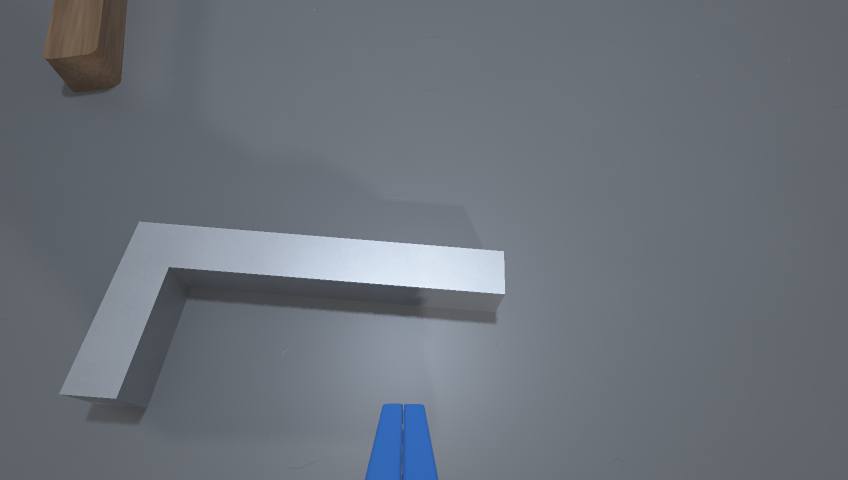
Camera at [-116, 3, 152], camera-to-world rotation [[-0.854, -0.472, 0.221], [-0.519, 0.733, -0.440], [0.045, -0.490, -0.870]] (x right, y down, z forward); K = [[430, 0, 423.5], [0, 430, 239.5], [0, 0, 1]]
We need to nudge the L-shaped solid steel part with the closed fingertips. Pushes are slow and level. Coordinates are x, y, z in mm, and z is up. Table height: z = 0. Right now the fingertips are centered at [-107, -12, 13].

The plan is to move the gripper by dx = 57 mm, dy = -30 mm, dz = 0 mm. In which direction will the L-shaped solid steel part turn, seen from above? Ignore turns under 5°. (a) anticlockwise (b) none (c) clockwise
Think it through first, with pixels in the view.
The push goes from [403, 414] to [314, 250].
In the view, it goes mostly up.
The center of mass is at [278, 283]. Projected to the push's height, it's at [276, 278].
The push's line passes right of the center of mass.
Pushing up, right of the center of mass, turns it counterclockwise.
Answer: a

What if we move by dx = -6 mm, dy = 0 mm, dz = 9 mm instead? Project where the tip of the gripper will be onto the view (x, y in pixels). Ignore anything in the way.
[422, 423]

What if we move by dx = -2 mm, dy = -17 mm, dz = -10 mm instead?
[436, 375]
